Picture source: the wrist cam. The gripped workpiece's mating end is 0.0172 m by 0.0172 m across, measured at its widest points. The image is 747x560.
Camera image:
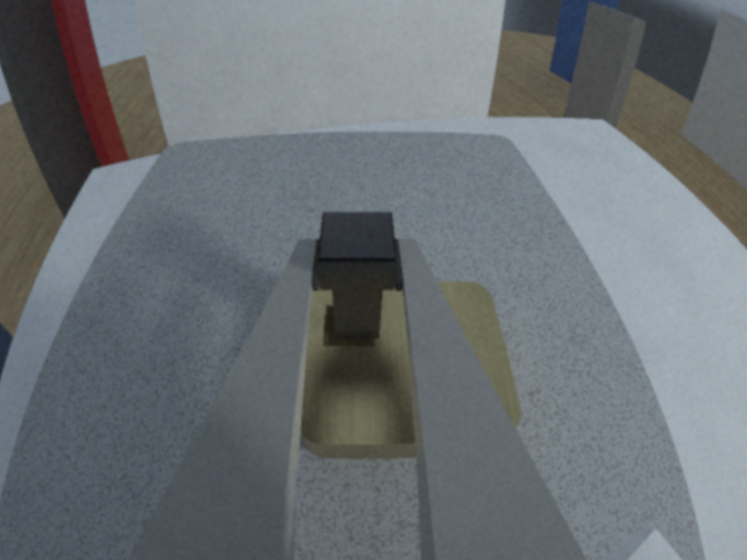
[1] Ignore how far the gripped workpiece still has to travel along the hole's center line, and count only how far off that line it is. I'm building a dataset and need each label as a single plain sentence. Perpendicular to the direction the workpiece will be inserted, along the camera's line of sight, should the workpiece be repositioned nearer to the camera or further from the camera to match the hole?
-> It should be repositioned nearer to the camera.
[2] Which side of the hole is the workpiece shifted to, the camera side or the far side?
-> The far side, 1.5 mm.
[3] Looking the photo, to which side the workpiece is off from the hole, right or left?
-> Right
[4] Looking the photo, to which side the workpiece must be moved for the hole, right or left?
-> Left
